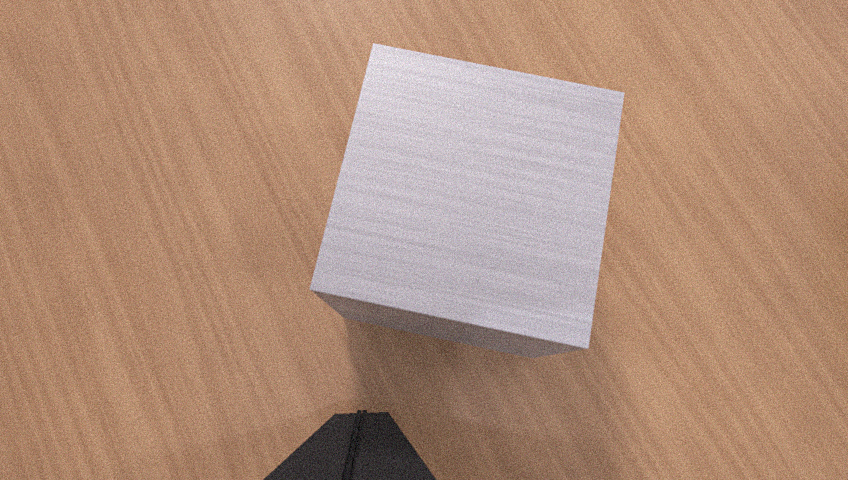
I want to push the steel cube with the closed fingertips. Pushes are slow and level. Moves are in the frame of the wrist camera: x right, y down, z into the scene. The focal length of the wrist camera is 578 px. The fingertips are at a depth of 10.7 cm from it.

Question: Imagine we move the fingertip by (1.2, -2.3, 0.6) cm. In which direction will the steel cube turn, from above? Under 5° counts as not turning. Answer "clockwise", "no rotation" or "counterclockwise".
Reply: no rotation
